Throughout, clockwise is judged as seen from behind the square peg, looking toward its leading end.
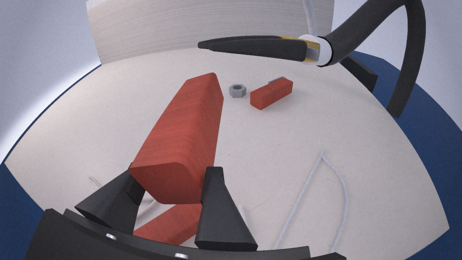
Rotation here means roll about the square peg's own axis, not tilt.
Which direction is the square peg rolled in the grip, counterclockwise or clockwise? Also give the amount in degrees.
Counterclockwise, 13°

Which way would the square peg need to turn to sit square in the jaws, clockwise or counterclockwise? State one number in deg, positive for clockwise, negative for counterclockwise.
13
